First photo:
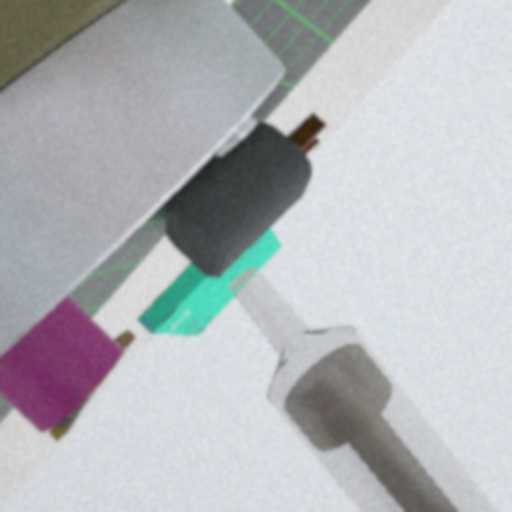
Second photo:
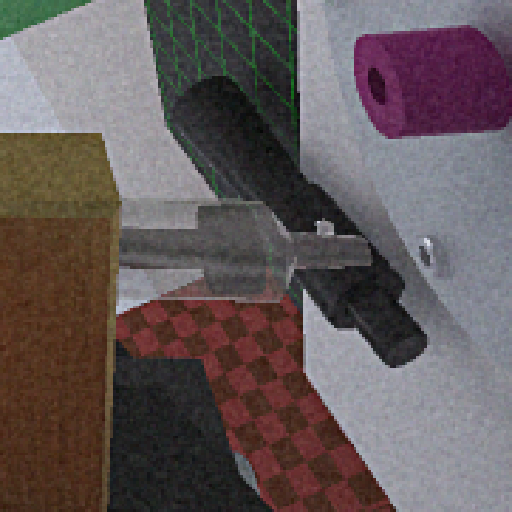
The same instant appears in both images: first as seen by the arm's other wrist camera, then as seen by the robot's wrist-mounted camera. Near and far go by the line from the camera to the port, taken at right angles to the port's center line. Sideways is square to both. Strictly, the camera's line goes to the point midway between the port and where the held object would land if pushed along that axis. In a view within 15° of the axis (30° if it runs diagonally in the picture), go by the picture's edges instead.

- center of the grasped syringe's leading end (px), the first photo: [242, 277]
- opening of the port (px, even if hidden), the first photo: [82, 389]
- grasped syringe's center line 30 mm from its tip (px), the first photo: [391, 462]
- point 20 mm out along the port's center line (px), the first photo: [193, 495]
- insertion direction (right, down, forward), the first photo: [-0.65, -0.74, -0.20]
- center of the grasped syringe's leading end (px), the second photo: [364, 250]
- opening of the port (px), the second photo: [376, 85]
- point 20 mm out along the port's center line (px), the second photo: [222, 97]
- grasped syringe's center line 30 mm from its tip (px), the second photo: [150, 248]
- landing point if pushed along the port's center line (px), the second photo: [373, 250]
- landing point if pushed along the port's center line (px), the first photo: [235, 270]
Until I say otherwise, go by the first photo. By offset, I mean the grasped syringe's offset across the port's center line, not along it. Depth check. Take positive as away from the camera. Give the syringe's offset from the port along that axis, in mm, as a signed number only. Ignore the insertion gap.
-16
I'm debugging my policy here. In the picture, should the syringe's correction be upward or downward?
Downward
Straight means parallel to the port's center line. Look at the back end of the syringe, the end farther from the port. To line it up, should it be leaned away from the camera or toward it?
Toward it
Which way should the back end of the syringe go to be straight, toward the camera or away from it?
Toward the camera, by 3°.
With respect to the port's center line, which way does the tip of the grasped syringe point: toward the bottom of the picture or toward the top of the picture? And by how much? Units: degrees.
up, 4 degrees
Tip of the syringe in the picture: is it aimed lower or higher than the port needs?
higher
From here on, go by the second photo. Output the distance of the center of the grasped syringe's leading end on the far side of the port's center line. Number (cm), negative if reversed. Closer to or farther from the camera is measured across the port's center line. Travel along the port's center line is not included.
1.7
